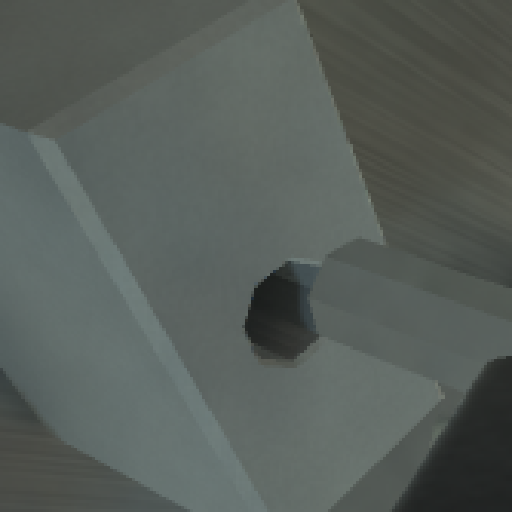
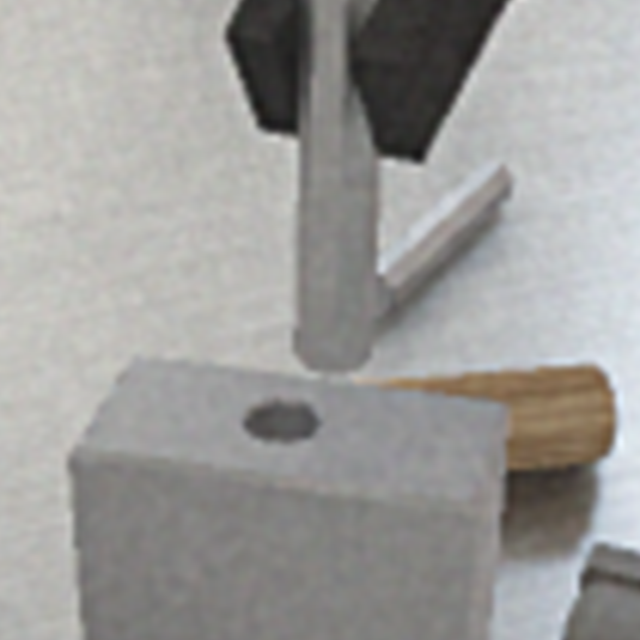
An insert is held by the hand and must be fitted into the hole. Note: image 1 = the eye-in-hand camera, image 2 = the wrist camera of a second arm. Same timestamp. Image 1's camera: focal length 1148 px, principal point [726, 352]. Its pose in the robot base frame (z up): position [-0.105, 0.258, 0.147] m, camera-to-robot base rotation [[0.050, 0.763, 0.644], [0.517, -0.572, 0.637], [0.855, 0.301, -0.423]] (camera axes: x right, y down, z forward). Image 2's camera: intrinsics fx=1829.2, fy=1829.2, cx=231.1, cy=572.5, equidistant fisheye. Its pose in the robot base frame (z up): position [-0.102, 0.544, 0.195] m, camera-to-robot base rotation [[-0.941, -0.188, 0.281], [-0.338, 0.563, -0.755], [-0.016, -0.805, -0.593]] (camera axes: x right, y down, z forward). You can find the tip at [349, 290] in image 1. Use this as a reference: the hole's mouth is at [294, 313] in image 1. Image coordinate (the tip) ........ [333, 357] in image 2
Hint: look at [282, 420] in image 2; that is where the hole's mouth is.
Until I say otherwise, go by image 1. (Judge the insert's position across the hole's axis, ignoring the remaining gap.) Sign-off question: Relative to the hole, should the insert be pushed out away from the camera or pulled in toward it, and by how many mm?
Out away from the camera, 6 mm
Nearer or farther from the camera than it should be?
nearer
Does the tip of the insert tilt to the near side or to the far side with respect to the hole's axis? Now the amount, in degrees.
Far side, 1°
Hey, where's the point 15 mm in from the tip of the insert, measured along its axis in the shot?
[456, 330]
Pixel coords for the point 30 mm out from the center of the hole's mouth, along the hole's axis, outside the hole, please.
[497, 396]
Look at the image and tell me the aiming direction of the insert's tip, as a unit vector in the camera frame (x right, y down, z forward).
[-0.85, -0.28, 0.44]
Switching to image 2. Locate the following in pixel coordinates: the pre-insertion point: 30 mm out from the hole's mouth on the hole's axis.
[282, 243]
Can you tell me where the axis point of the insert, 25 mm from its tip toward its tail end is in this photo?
[338, 205]
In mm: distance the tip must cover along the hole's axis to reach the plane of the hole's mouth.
12 mm
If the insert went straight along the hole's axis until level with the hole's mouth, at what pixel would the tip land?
[331, 427]
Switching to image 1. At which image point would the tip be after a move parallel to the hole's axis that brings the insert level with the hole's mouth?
[270, 259]
